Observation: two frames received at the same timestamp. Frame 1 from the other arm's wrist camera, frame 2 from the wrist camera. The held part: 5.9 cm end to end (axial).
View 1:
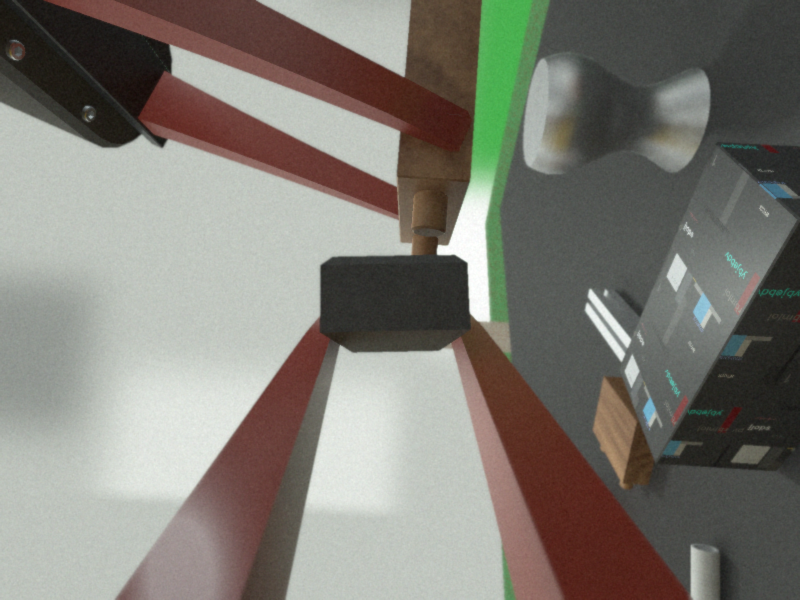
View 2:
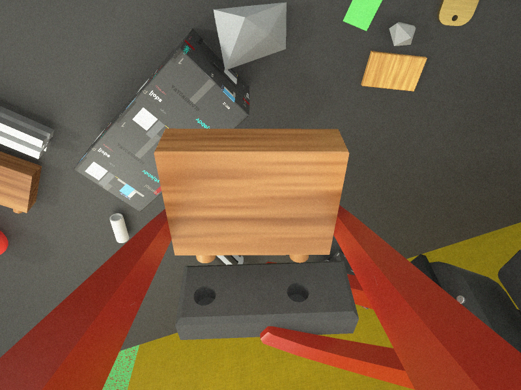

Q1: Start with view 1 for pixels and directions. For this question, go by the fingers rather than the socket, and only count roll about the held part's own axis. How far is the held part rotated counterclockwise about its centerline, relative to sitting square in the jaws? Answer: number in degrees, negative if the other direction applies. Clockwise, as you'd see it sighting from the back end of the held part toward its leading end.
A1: -1
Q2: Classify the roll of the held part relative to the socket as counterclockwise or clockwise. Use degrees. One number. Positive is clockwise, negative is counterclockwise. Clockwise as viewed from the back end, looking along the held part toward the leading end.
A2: +1
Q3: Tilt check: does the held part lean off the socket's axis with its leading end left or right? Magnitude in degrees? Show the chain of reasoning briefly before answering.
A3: Leading end at [425, 251]
50 mm back along its center line: [437, 91]
If it were straight, that would be at [421, 92]
The difference has a component of 16.3 px right
At about 3.27 px/mm, that's 16.3 / 3.27 = 5.0 mm
Its back end leans asin(5.0 / 50) = 6° that way, so its leading end points left
Final answer: left, 6°
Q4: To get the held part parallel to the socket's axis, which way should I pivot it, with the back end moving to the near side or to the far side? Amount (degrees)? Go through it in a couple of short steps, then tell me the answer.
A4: Leading end at [425, 251]
50 mm back along its center line: [437, 91]
If it were straight, that would be at [421, 92]
The difference has a component of 1.4 px to the near side
At about 1.8 px/mm, that's 1.4 / 1.8 = 0.8 mm
Its back end leans asin(0.8 / 50) = 1° that way, so its leading end points to the far side
Final answer: far side, 1°
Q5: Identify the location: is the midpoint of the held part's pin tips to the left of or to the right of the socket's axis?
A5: right
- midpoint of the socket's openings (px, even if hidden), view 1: [385, 290]
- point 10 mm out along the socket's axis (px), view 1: [384, 257]
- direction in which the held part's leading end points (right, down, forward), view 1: [-0.08, 0.99, -0.14]
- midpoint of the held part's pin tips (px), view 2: [252, 256]
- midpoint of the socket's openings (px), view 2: [251, 293]
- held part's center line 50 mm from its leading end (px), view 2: [252, 160]
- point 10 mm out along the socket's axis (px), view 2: [251, 281]
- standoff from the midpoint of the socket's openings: 11.3 mm
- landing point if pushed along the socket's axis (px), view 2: [253, 271]
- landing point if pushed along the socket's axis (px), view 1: [426, 289]
